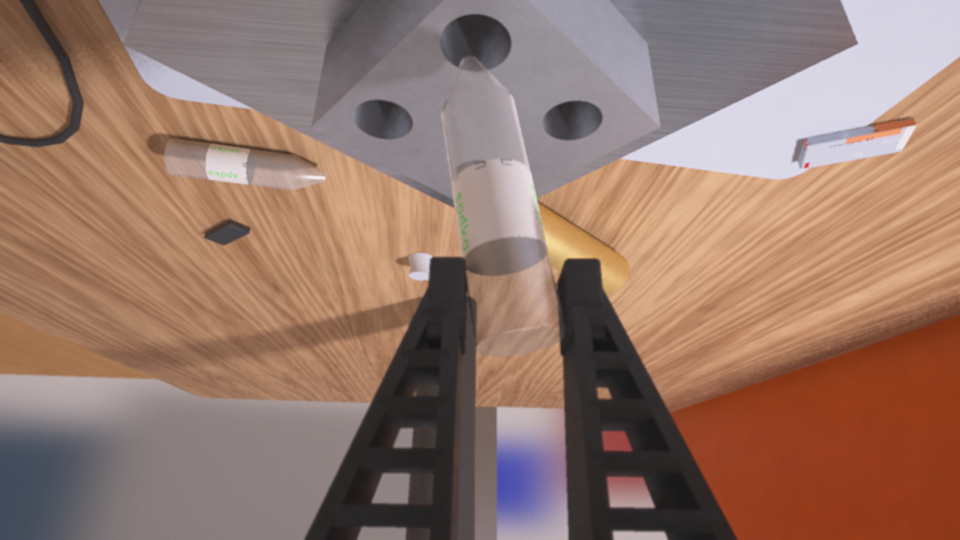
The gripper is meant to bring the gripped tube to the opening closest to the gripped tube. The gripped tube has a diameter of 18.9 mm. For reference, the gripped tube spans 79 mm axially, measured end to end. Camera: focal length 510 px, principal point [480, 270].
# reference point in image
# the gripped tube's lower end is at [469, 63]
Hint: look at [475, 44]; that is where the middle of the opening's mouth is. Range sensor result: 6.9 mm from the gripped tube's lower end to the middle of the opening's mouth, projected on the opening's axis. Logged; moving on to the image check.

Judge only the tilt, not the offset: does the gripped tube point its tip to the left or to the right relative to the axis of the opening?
Left
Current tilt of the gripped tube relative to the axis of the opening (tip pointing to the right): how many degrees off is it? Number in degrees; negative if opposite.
-9
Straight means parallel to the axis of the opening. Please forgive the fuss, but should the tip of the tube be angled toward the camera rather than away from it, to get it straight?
Yes
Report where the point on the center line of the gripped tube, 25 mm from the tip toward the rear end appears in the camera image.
[482, 136]
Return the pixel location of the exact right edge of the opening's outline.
[511, 46]
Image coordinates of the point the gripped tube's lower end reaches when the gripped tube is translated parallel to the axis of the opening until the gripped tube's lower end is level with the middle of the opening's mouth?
[469, 44]
